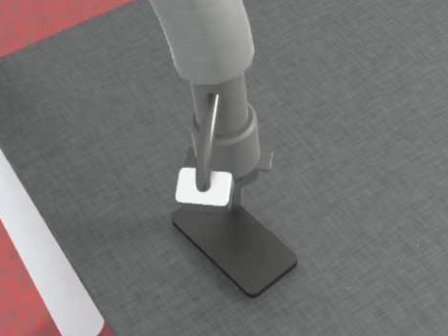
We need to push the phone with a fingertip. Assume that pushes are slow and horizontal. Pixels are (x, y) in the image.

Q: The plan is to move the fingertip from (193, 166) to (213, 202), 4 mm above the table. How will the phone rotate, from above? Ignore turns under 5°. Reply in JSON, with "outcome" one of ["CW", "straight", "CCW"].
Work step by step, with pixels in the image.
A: In the image, it goes mostly down.
The center of mass is at (233, 239).
The push's line passes through the center of mass.
Pushing down, through the center of mass, slides it with almost no turn.
Answer: {"outcome": "straight"}
